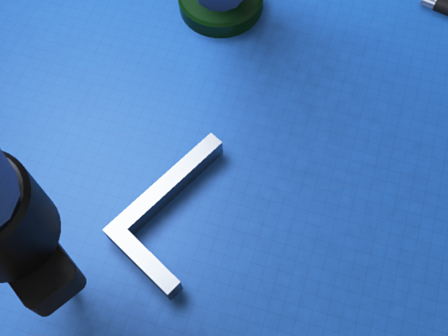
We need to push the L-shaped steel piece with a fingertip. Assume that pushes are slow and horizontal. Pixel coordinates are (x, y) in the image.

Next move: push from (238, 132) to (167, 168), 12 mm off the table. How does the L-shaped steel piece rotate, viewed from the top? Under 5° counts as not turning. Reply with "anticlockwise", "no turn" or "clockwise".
anticlockwise
